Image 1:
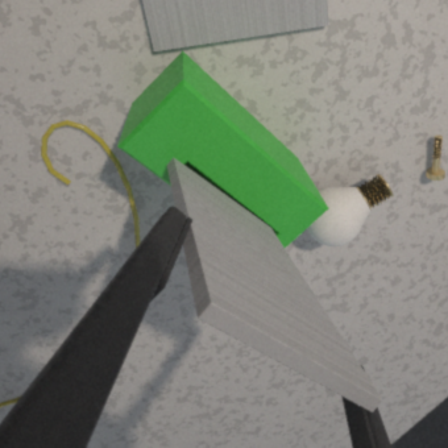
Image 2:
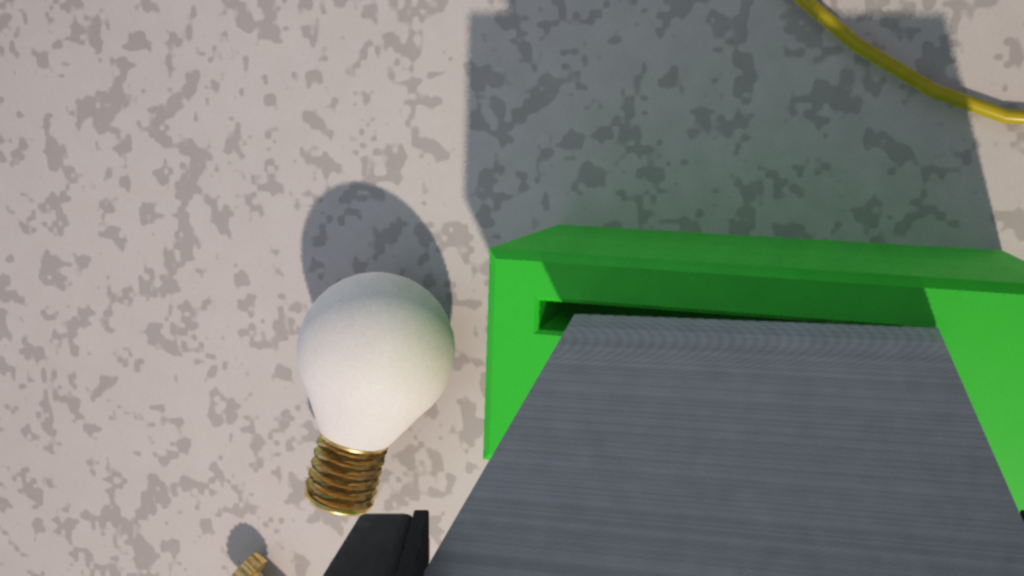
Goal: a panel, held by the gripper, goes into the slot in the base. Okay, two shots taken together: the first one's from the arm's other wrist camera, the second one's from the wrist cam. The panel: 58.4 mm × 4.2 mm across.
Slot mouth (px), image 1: (232,204)
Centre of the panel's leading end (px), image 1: (222,198)
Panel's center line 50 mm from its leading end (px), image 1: (252,260)
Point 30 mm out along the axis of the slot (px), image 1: (242,247)
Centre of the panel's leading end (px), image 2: (748,332)
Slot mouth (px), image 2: (709,329)
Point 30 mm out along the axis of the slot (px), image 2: (693,367)
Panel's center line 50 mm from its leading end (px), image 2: (736,472)
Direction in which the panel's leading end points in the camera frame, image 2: [0.25, -0.30, 0.92]
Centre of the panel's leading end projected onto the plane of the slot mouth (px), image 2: (748,331)
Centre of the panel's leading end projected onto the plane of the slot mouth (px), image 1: (222,197)
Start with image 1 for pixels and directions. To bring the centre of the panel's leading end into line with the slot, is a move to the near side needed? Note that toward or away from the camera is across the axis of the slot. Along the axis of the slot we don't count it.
No
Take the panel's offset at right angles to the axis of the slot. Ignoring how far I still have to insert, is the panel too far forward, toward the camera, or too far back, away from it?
It's too far forward.
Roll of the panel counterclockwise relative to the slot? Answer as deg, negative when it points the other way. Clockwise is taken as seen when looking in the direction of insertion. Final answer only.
2
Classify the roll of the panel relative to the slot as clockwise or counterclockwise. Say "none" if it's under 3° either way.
none
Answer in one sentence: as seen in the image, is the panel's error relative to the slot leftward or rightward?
Its error is leftward.
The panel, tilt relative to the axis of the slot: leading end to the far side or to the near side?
Far side
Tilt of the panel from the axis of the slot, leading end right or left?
Left
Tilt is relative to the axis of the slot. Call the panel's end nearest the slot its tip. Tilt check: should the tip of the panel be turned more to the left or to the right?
right
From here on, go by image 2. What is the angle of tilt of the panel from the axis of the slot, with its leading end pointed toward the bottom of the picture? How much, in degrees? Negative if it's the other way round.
-9
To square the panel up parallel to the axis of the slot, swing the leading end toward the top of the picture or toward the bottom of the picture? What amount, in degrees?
Down, 9°
